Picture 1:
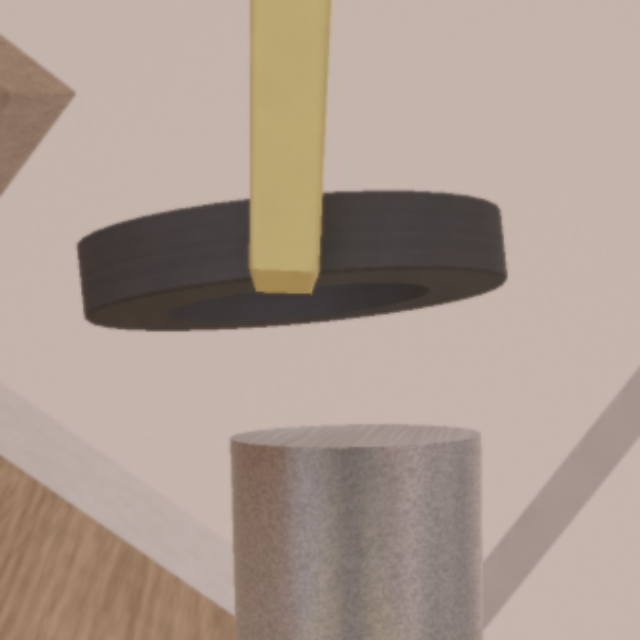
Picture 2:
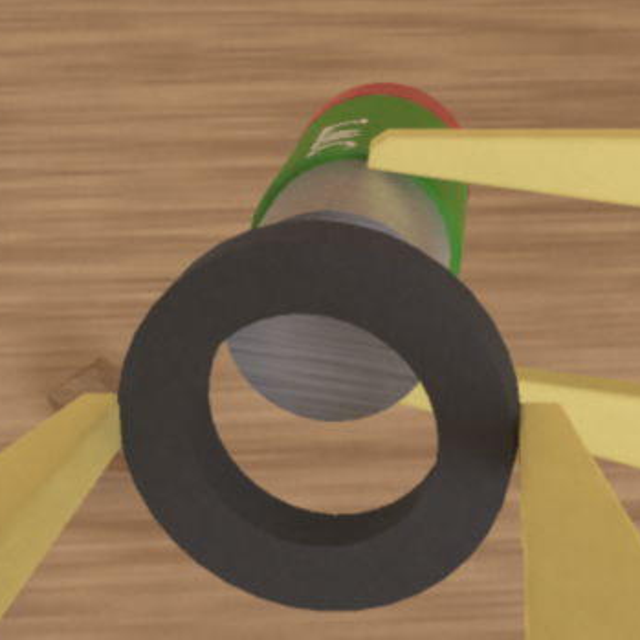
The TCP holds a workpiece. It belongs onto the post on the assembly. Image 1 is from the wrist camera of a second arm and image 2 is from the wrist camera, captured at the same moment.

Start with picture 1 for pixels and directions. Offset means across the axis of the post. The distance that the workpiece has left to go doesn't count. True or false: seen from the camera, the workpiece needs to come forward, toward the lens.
False

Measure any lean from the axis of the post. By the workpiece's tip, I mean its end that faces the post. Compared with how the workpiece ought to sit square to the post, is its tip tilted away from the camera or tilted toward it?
Toward it

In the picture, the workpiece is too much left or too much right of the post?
Too much left

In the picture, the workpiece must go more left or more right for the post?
More right

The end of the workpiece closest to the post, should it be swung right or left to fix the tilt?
It should be swung left.
